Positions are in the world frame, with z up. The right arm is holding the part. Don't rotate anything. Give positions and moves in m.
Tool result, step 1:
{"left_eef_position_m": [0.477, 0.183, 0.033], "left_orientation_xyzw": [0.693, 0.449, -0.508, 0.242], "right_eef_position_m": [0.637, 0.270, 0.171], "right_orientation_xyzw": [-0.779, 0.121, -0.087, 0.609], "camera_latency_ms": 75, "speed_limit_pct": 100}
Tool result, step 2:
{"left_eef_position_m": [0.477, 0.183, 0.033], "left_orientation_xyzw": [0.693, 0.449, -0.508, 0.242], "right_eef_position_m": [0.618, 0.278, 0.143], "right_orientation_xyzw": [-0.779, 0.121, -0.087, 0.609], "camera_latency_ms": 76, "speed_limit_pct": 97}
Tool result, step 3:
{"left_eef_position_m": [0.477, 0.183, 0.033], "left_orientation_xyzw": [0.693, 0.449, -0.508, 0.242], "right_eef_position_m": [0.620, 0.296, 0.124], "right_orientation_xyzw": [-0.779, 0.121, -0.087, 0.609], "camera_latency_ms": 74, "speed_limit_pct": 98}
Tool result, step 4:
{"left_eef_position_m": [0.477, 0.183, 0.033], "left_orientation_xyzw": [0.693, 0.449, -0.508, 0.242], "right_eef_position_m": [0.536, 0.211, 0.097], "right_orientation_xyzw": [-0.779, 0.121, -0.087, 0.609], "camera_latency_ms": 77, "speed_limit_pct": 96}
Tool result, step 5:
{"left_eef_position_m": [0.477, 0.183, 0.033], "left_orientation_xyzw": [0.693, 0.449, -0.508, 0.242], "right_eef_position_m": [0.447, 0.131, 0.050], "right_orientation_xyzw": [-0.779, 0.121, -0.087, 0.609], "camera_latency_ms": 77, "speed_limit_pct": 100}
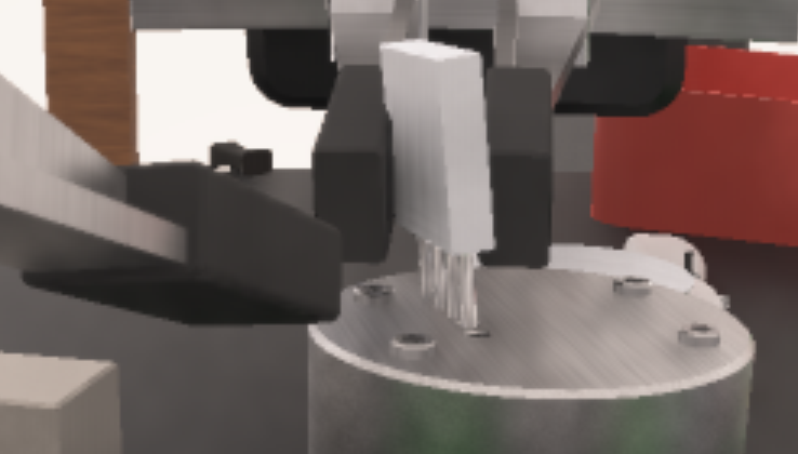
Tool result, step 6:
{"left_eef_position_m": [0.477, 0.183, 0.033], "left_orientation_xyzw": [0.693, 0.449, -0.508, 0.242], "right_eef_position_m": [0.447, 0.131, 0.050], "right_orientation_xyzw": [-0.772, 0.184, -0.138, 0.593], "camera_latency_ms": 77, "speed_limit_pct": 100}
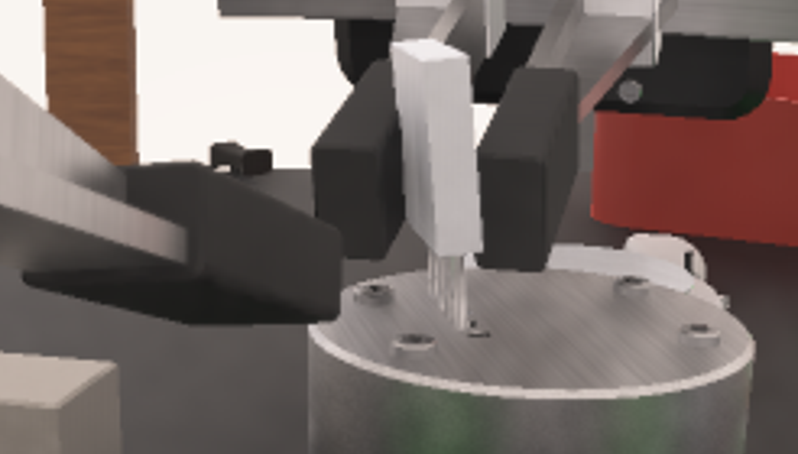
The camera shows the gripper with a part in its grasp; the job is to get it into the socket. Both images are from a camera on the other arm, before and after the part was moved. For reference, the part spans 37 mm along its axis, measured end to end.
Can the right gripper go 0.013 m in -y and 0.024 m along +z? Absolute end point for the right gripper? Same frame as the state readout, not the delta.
[0.447, 0.118, 0.074]
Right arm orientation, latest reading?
[-0.772, 0.184, -0.138, 0.593]
